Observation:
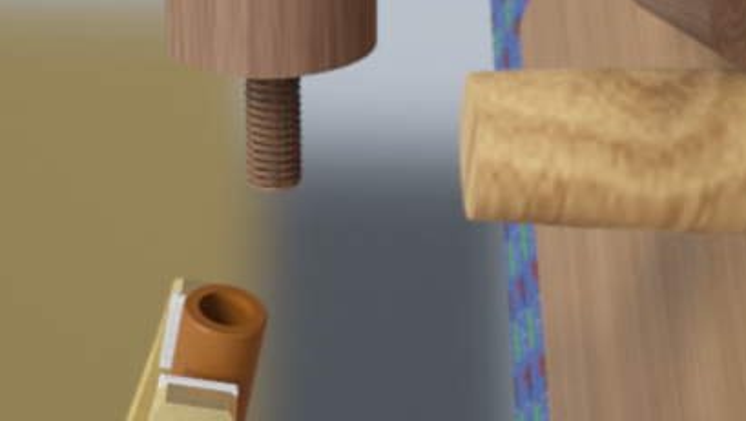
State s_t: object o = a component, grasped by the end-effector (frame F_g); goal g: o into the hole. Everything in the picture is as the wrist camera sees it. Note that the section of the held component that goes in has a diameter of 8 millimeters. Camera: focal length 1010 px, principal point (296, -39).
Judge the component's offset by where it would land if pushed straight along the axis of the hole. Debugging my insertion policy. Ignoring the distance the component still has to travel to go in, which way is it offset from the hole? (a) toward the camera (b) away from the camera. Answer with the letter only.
a

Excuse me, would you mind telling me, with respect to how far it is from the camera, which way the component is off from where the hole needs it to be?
Too near the camera

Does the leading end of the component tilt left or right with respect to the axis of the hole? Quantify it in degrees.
12° right

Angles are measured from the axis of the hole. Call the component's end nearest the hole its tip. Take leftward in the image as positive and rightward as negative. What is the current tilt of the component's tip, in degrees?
-12°
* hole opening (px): (225, 308)
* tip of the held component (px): (274, 179)
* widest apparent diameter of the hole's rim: 56 px
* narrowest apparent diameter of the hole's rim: 33 px
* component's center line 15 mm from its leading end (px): (272, 81)
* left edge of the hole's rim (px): (198, 302)
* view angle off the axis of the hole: 56°
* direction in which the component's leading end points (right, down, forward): [0.01, 0.97, 0.26]
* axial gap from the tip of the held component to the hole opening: 32.2 mm
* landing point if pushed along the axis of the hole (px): (234, 370)
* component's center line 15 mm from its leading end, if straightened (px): (294, 83)
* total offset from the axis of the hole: 15.2 mm
